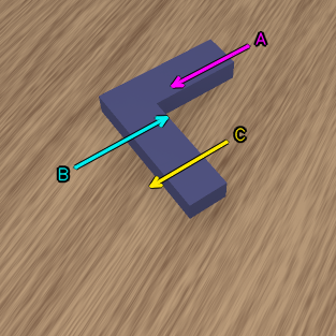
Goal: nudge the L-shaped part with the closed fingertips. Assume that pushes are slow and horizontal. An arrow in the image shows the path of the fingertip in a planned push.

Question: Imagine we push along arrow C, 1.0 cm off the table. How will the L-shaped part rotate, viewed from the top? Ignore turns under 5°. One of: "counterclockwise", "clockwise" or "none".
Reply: clockwise
